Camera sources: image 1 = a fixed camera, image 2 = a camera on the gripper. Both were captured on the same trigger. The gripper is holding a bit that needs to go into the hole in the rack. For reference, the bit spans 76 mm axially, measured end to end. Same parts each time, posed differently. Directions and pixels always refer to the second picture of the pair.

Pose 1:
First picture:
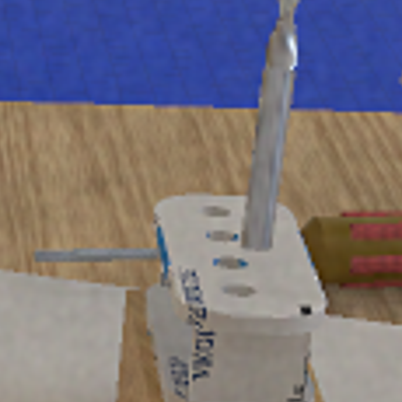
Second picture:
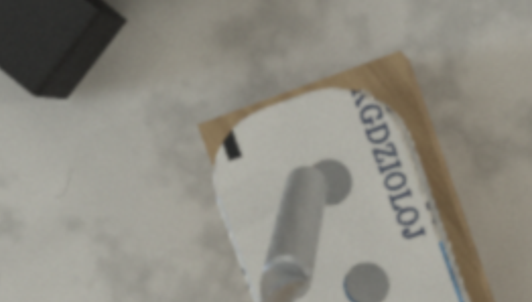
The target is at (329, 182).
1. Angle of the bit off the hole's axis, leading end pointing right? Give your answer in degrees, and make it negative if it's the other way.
-2
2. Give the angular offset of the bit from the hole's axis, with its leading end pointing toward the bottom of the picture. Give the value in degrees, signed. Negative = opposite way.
-18
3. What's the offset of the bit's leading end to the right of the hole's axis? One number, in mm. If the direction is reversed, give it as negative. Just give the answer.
-2
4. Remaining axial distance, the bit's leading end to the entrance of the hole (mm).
8 mm

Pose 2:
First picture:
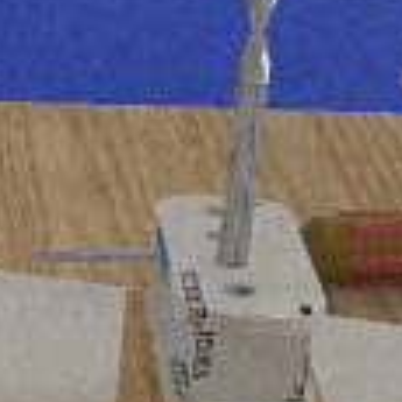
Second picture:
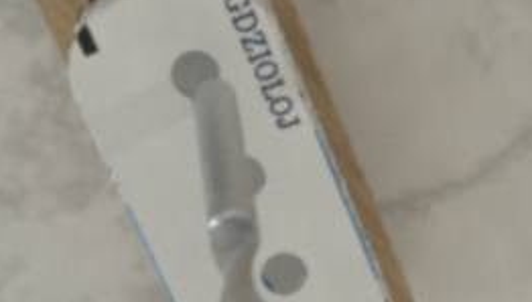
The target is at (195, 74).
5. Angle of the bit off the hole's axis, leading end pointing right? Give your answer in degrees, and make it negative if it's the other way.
-3
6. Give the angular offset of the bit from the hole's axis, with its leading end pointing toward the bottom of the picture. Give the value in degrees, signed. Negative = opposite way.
-13
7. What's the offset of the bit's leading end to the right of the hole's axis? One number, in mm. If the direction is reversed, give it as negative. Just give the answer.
+2
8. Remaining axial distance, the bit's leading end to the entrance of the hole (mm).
4 mm

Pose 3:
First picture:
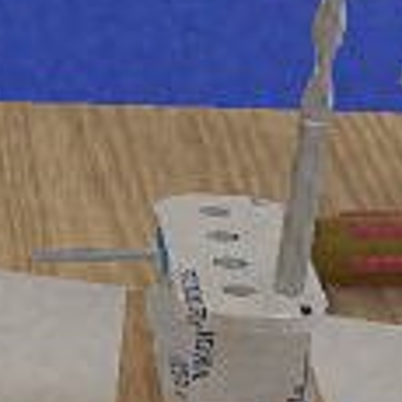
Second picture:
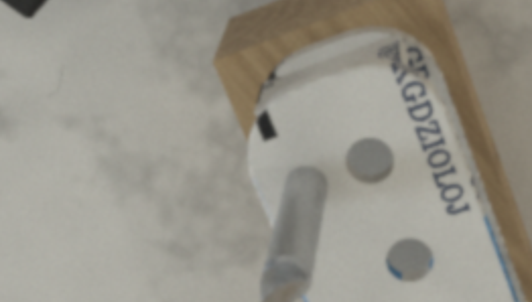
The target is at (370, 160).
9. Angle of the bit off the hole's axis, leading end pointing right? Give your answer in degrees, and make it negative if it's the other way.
+2
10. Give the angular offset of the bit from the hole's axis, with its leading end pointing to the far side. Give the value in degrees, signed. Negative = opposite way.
-1
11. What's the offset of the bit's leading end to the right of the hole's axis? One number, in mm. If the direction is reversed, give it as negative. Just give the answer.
-8
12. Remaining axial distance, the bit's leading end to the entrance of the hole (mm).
0 mm

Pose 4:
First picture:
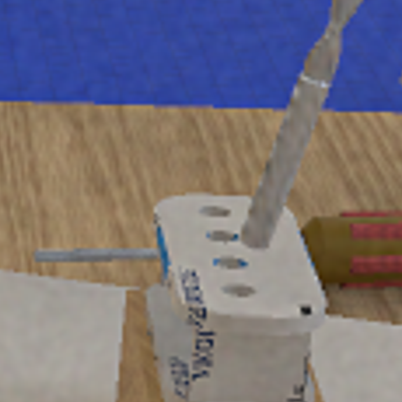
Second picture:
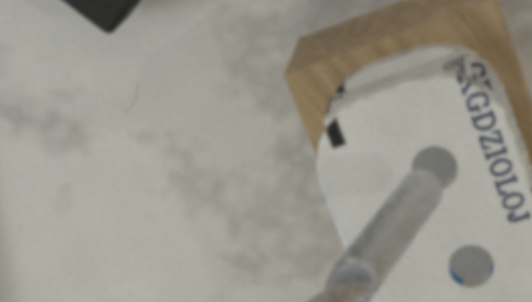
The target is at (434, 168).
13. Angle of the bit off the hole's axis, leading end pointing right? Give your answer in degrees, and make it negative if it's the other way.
+13
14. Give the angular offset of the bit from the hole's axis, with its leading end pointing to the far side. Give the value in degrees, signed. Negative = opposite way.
-3
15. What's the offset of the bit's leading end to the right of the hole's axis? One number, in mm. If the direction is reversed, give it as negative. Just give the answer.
-2
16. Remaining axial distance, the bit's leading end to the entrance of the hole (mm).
9 mm
